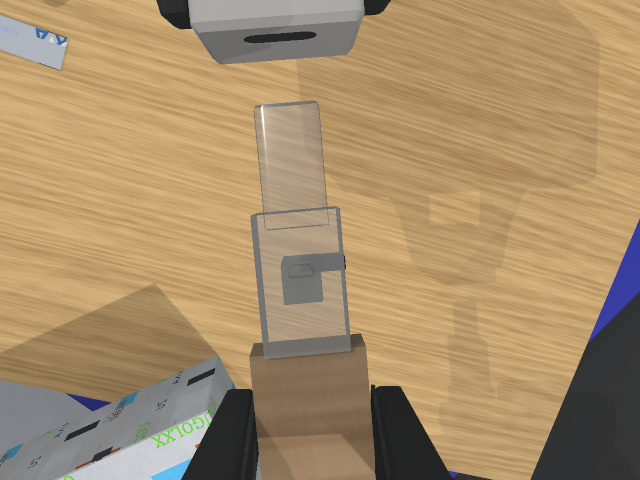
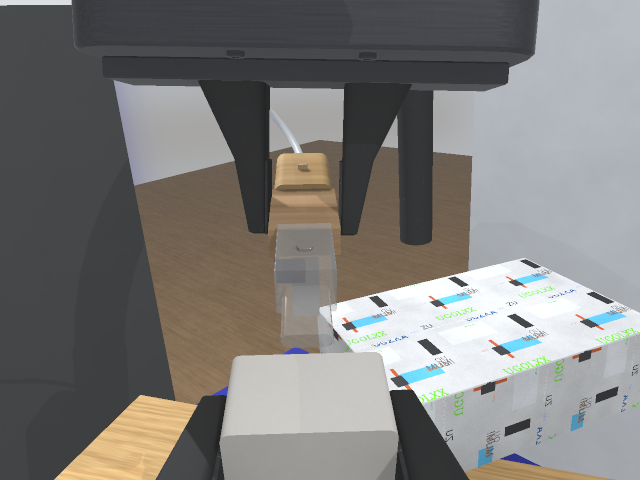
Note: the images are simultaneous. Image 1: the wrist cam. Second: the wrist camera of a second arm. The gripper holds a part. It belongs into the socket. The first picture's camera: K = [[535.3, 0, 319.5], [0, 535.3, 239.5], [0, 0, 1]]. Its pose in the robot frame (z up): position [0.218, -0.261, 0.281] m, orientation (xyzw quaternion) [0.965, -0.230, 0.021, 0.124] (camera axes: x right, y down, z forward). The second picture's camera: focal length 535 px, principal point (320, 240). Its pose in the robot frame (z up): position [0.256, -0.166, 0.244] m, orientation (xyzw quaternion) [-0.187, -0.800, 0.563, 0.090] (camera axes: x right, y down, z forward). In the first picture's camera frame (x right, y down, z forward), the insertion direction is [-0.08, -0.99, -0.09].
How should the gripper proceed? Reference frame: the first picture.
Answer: It's lined up and straight, so slide it straight in.
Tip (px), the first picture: (286, 104)
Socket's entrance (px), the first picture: (280, 37)
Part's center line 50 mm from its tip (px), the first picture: (310, 377)
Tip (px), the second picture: (307, 341)
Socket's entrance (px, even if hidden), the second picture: (308, 378)
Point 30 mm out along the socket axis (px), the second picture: (306, 292)
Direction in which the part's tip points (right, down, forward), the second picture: [0.04, 0.48, -0.88]
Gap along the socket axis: 11.5 mm
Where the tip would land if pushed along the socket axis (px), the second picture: (308, 378)
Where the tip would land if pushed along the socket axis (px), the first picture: (280, 37)
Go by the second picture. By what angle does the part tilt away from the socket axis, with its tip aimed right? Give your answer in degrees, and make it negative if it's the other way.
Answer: 0
